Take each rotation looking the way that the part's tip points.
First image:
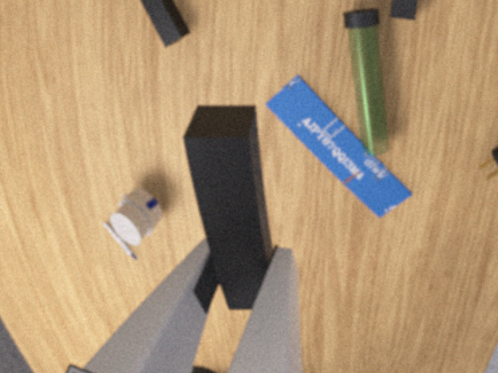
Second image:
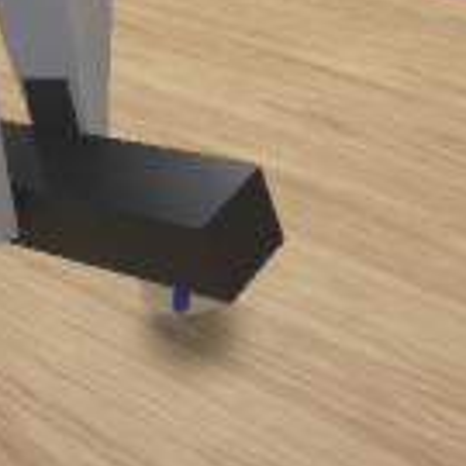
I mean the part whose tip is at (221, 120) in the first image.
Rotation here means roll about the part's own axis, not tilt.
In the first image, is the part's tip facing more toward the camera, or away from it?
toward
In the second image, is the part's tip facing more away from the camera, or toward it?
toward
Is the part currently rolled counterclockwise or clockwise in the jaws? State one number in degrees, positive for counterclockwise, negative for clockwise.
-14
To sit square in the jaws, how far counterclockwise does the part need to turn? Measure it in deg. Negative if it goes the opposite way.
14
